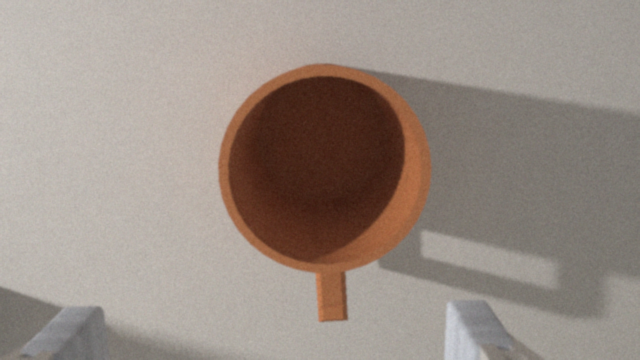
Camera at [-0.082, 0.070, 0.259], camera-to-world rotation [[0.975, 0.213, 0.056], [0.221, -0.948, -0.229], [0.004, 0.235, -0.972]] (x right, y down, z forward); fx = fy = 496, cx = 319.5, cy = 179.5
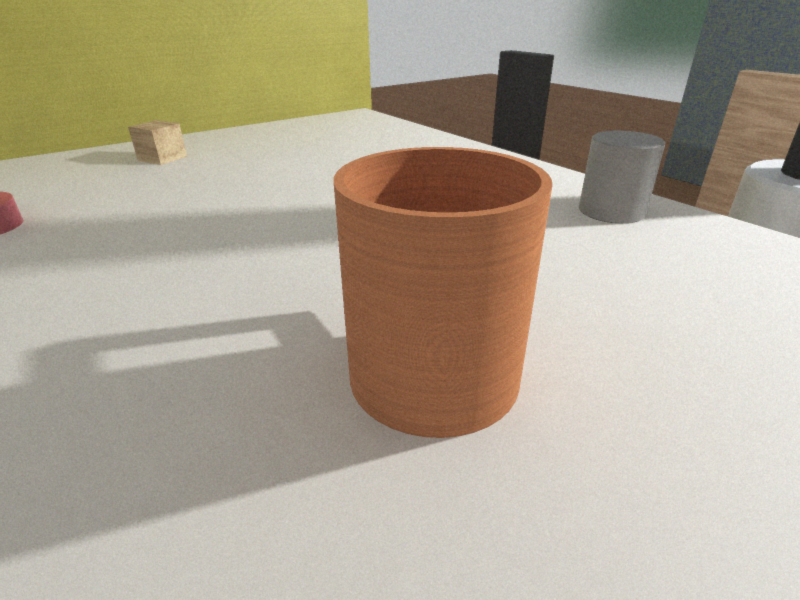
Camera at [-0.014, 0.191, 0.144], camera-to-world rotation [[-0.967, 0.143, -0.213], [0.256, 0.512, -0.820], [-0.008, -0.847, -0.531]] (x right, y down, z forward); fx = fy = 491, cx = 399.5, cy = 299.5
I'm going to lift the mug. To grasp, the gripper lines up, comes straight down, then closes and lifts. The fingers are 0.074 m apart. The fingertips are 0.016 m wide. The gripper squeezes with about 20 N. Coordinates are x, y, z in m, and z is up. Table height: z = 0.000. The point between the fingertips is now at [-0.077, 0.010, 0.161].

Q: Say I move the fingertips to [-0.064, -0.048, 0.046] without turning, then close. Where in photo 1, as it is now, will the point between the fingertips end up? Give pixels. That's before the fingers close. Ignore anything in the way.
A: [300, 319]

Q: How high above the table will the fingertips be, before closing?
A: 0.046 m

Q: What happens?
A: The fingers miss it, and close on air.

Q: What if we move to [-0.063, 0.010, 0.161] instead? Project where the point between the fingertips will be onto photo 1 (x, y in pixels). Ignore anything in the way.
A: [339, 353]

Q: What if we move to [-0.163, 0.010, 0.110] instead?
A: [20, 197]

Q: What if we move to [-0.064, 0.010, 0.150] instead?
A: [335, 326]

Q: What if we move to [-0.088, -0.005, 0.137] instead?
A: [233, 330]

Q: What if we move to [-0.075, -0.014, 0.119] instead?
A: [278, 332]
